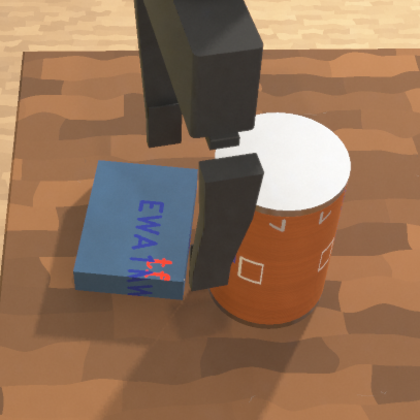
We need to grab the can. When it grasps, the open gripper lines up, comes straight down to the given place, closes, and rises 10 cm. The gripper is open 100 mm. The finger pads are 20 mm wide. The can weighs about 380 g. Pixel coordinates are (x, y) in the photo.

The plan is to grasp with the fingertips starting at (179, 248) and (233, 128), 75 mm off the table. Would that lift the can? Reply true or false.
false
